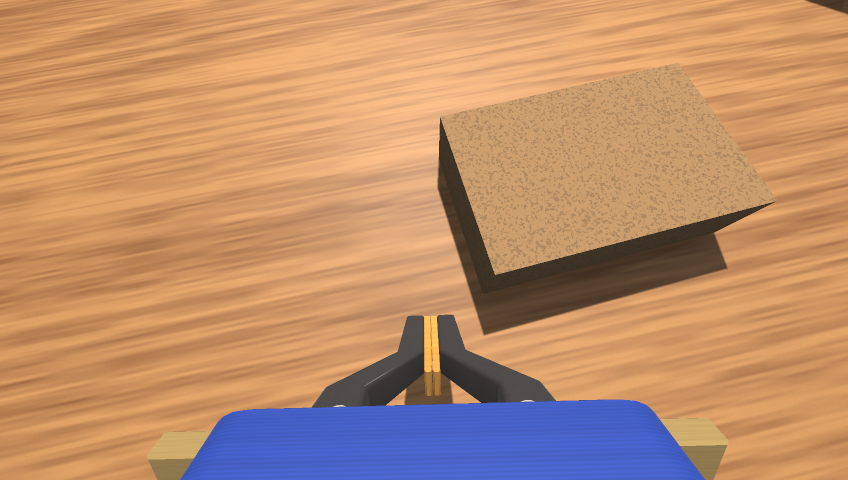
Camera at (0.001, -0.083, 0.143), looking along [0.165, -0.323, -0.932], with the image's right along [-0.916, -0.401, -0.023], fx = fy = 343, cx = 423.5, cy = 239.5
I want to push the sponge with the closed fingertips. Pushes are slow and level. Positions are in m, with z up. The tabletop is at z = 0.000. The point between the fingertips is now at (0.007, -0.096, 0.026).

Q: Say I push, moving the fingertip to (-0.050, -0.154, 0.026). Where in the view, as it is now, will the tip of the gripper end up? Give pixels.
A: (639, 241)

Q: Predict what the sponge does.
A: It slides along with almost no turn.
